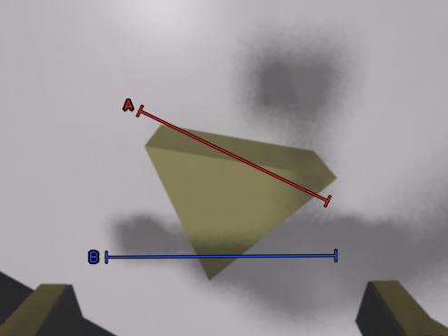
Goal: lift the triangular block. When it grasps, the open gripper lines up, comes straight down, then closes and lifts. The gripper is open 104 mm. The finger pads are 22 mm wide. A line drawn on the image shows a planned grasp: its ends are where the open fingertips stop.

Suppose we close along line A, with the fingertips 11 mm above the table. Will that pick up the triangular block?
Yes.
